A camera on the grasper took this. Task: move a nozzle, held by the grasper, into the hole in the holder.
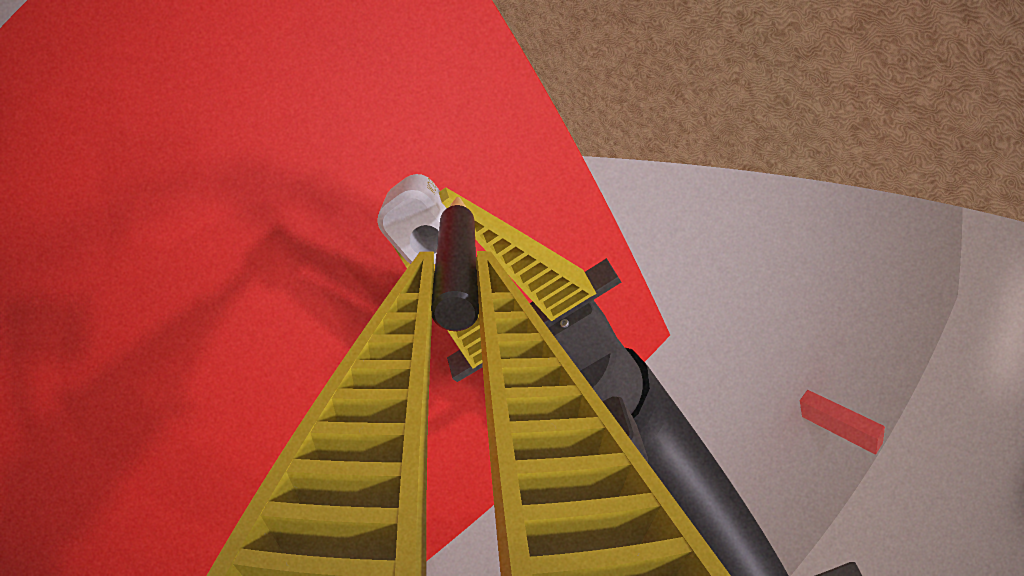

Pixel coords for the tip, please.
(457, 199)
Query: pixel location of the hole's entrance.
(426, 240)
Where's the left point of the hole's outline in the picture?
(409, 239)
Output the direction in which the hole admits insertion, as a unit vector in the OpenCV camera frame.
[-0.10, -0.49, 0.87]
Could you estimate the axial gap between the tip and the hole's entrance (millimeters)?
1.5 mm
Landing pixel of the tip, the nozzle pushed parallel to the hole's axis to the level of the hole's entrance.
(457, 198)
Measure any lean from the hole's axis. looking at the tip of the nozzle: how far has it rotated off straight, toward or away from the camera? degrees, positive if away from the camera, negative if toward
-2°
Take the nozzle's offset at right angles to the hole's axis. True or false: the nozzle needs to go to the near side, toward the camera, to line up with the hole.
False
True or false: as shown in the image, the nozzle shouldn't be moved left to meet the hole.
False
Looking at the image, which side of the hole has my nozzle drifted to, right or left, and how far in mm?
Right, 11.0 mm
